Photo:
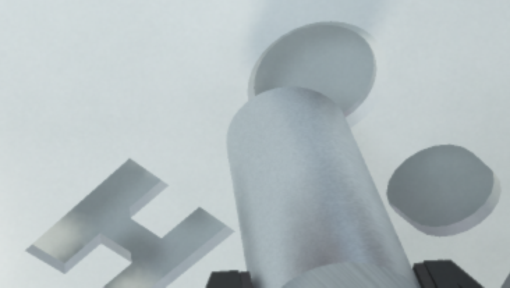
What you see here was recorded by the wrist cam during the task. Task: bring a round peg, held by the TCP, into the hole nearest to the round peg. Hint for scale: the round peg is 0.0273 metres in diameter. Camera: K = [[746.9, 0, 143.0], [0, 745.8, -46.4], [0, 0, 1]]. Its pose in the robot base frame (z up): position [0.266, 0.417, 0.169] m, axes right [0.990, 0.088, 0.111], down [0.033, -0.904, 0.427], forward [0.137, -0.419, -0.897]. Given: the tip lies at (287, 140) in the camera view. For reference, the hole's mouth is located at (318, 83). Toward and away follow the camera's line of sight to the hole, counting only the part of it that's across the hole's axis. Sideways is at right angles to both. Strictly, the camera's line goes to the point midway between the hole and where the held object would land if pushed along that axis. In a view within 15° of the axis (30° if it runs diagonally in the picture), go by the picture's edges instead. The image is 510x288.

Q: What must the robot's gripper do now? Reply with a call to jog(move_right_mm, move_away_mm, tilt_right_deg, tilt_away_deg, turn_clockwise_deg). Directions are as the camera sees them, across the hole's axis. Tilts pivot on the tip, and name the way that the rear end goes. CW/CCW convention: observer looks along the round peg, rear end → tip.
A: jog(11.9, 0.2, 4, 7, 0)
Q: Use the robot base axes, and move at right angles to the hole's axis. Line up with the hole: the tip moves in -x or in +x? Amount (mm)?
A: +x, 10.3 mm
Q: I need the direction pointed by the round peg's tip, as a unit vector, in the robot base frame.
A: [0.12, -0.07, -0.99]
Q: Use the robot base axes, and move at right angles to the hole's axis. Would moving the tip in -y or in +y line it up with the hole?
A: +y
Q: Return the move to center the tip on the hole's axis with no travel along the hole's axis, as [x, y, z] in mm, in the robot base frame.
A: [10.3, 6.0, 0.0]
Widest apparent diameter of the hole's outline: 128 px
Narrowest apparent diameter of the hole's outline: 100 px
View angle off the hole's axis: 40°
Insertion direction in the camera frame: [-0.11, -0.43, 0.90]
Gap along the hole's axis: 13.2 mm
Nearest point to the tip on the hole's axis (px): (337, 118)
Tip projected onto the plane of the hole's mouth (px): (271, 104)
